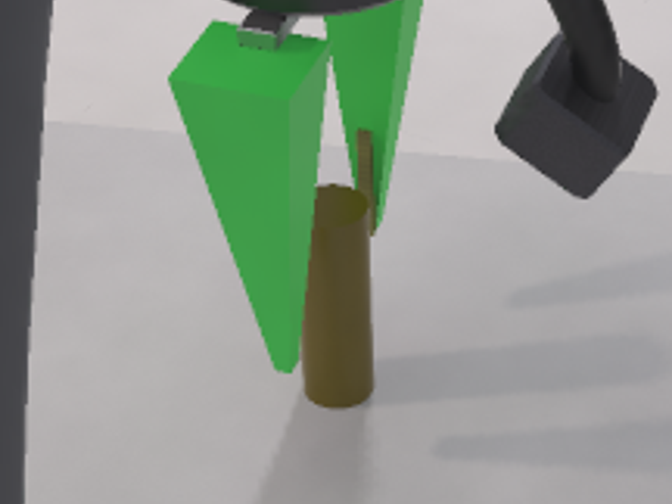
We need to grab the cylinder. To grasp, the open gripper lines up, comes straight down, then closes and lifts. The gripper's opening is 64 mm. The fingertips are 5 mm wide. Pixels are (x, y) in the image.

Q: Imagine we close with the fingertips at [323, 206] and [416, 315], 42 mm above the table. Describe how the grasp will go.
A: A finger catches its edge, and pushes it aside.
